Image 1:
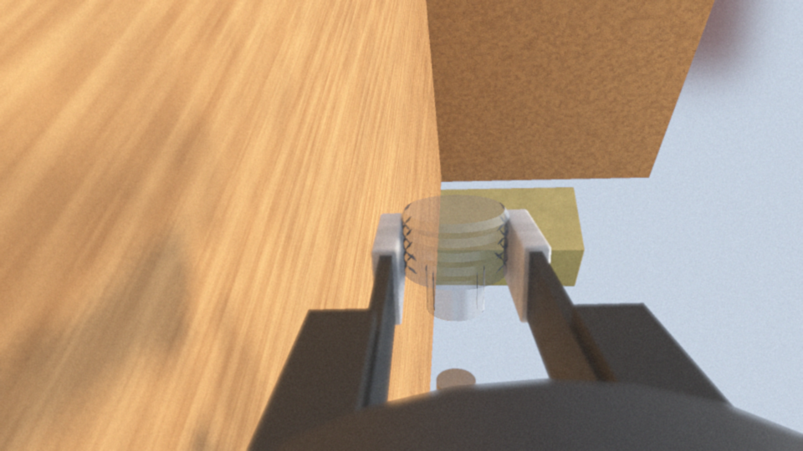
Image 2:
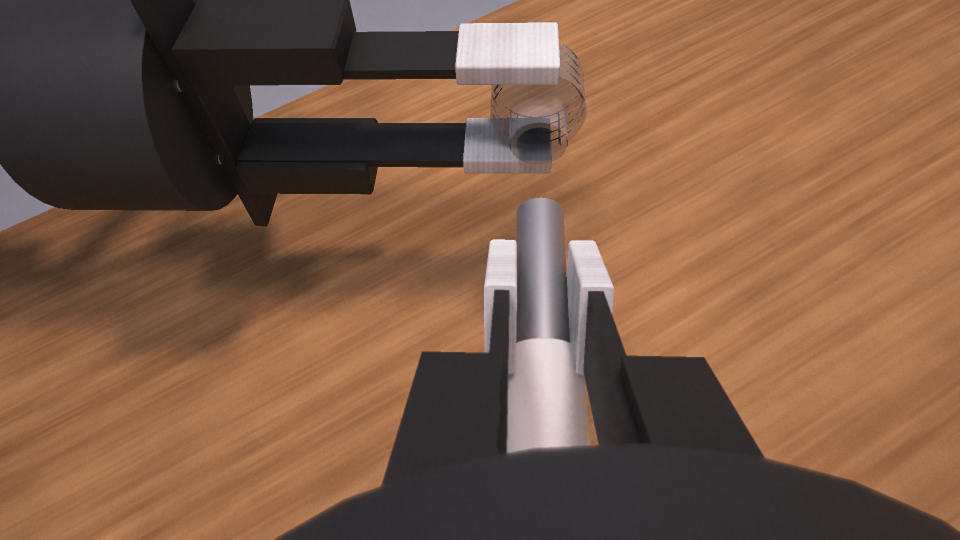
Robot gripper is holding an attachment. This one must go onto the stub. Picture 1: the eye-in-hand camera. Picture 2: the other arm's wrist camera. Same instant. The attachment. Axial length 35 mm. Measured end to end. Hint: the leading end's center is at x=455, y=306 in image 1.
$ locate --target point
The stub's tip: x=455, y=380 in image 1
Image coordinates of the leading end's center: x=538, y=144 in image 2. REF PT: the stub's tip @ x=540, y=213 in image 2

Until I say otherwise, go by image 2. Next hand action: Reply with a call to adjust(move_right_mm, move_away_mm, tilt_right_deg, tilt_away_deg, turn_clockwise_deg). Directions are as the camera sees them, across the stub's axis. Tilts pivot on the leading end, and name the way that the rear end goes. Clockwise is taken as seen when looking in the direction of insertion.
adjust(0.0, 0.0, 0, 0, 0)
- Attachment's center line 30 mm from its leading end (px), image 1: x=454, y=224
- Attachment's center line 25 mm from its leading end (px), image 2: x=537, y=95
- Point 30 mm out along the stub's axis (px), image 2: x=538, y=144
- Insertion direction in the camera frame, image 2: [-0.04, 0.83, -0.56]
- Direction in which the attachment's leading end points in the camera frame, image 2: [-0.04, 0.83, -0.56]
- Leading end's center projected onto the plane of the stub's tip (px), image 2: x=539, y=213
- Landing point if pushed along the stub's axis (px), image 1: x=456, y=380
